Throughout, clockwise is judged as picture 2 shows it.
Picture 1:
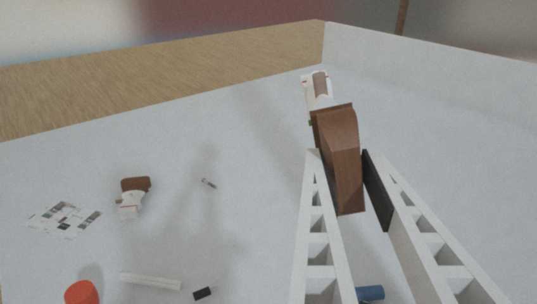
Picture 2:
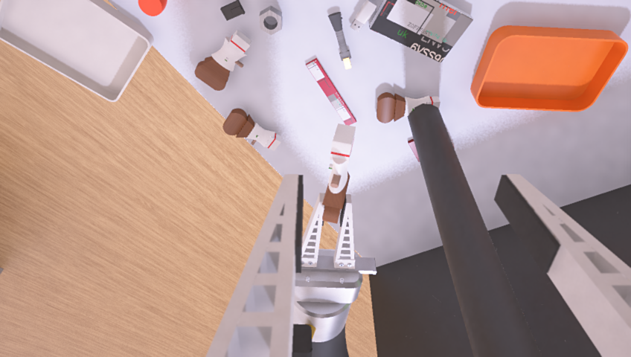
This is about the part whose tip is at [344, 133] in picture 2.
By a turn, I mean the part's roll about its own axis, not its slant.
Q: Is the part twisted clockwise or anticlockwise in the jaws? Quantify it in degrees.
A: clockwise, 13°
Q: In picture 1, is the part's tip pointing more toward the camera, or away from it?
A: away
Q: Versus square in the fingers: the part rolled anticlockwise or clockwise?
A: clockwise
